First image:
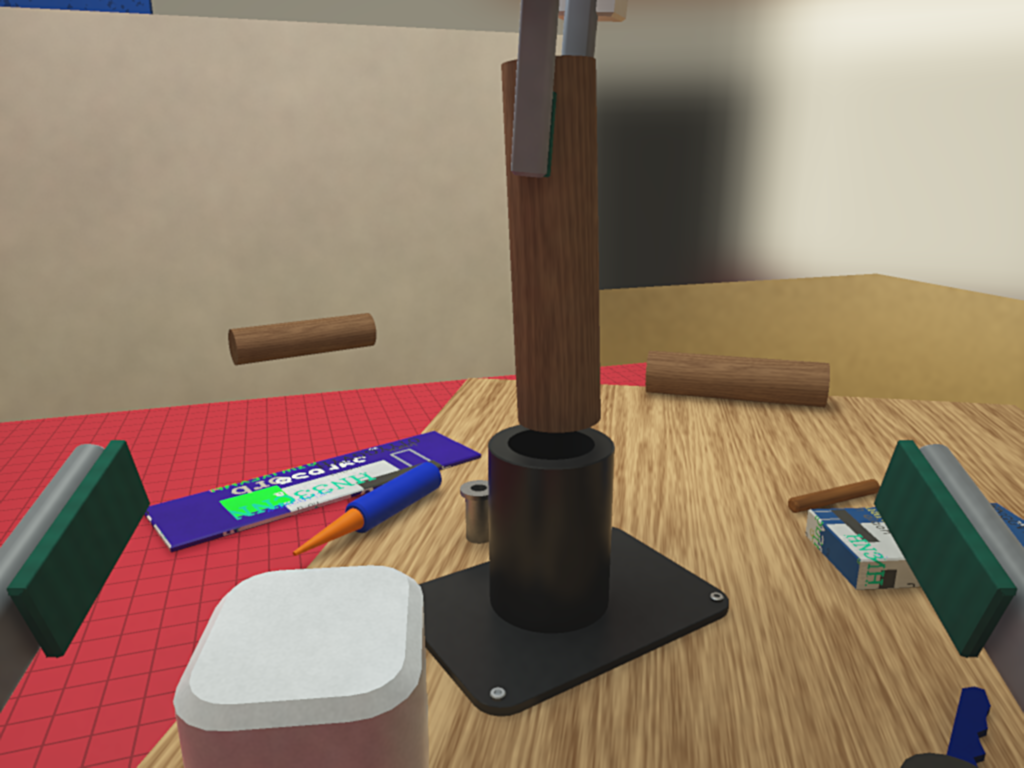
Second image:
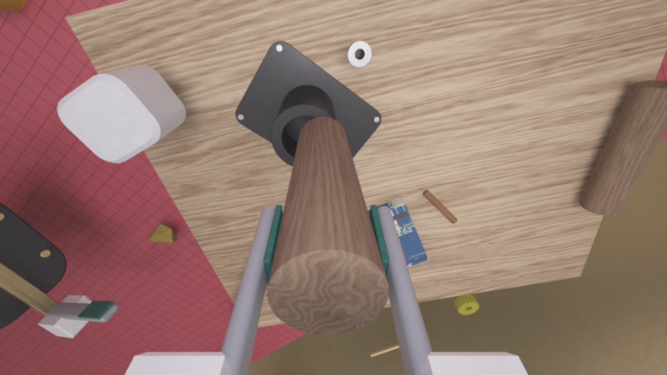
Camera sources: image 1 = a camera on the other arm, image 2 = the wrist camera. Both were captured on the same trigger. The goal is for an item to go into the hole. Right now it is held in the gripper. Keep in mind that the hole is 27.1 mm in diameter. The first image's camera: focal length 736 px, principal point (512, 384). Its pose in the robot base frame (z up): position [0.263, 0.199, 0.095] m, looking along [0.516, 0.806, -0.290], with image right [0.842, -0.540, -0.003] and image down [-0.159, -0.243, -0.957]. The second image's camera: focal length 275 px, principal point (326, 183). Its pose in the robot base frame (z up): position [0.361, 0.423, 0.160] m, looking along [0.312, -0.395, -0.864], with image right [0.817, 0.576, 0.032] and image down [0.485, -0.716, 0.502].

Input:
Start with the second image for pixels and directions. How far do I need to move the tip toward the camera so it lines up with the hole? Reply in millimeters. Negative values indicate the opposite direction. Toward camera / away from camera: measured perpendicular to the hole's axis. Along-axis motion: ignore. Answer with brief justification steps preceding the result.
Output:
The second image: tip at (322, 140), hole at (305, 138)
The first image: tip at (559, 418), hole at (551, 442)
Let g be the gap along the axis, d the offset away from the second image's camera, and s the offset to the right in the second image
s ≈ 9.9 mm
In the second image it looks -0.2 mm out along the axis: 0.36 g + 0.93 d - 0.08 s = -0.2
In the first image it looks 8.0 mm out along the axis: 0.93 g - 0.13 d + 0.34 s = 8.0
Solving: g = 4.8 mm, d = -1.2 mm
Final answer: -1.2

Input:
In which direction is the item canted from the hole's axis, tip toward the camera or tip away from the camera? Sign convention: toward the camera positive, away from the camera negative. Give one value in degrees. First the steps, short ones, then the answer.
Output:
Tip at (322, 140)
50 mm back along its center line: (324, 181)
If it were straight, that would be at (325, 186)
The difference has a component of 4.7 px toward the camera
At about 2.17 px/mm, that's 4.7 / 2.17 = 2.2 mm
Its tail end leans asin(2.2 / 50) = 3° that way, so its tip points away from the camera
Final answer: -3

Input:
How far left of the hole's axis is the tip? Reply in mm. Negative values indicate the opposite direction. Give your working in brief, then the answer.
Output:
Tip at (322, 140), hole at (305, 138)
Gap along the axis ≈ 4.8 mm
Pushed straight in, it lands at (322, 137)
Its miss has a component of 17.3 px right
Scale that way ≈ 1.75 px/mm
Offset = 17.3 / 1.75 = 9.9 mm
Final answer: -9.9

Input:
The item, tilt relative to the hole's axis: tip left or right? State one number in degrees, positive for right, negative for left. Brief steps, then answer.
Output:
Tip at (322, 140)
50 mm back along its center line: (324, 181)
If it were straight, that would be at (325, 186)
The difference has a component of 1.3 px left
At about 2.51 px/mm, that's 1.3 / 2.51 = 0.5 mm
Its tail end leans asin(0.5 / 50) = 1° that way, so its tip points right
Final answer: 1

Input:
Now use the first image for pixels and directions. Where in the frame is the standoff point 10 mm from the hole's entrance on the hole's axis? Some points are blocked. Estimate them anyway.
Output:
(551, 412)

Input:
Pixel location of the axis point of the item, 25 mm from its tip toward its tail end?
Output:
(556, 342)

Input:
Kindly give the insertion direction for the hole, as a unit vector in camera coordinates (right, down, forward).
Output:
[0.00, 0.96, 0.29]

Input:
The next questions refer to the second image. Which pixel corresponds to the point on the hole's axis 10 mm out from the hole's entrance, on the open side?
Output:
(304, 145)

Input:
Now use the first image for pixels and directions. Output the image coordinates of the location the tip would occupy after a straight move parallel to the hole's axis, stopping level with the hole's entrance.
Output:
(558, 432)
